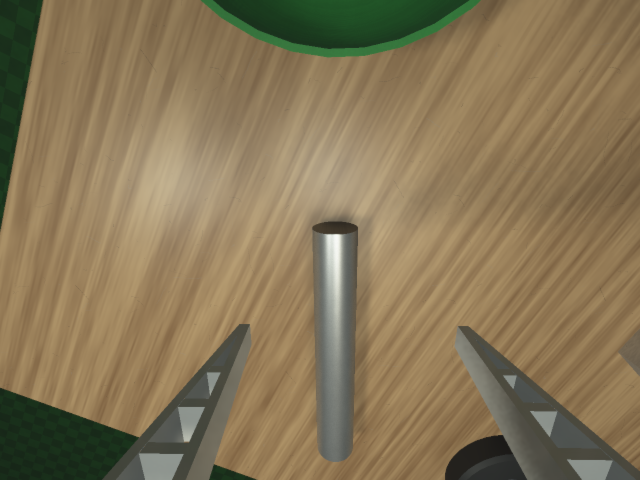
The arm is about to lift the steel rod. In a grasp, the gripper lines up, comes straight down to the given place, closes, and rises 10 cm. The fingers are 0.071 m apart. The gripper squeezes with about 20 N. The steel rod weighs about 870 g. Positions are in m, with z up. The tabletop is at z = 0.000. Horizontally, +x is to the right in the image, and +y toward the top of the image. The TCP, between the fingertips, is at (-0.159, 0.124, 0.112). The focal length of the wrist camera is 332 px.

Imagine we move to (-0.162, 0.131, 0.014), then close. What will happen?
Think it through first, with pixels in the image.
Open fingertips: (278, 231) and (393, 232)
Their height above the table: 0.014 m
Way in: clear.
The fingers overlap it by 0.014 m from their tips.
Width at the pads: 0.027 m
Once gripped, the pads press on it head-on.
Weight: about 870 g
Center of mass: (335, 349), 0.088 m horizontally from the middle of where it's gripped
That's more twist than the pads can resist.
Answer: It swings in the fingers, since they grip too far from its center of mass.

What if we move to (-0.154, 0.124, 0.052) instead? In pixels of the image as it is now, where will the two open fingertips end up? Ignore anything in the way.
(284, 266) and (422, 267)

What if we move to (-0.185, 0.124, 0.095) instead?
(194, 309) and (374, 310)

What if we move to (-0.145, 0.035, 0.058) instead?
(304, 409) and (425, 410)

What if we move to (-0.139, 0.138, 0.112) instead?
(308, 299) and (523, 300)
